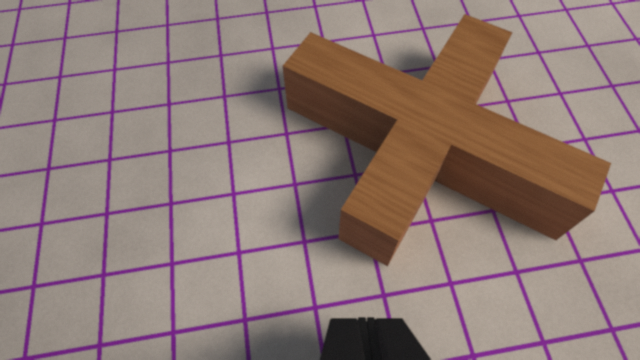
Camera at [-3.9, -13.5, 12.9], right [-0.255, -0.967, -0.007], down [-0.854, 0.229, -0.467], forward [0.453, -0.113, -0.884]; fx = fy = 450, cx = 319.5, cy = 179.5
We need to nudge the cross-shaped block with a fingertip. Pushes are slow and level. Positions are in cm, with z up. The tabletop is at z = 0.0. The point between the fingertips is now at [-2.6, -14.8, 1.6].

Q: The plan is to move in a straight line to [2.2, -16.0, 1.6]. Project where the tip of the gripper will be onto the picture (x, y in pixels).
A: [355, 162]

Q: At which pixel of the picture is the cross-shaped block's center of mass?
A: [428, 132]

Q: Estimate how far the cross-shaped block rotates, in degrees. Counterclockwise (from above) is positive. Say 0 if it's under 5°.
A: -17

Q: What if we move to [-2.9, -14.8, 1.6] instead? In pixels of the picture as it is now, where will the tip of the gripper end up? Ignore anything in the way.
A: [367, 352]
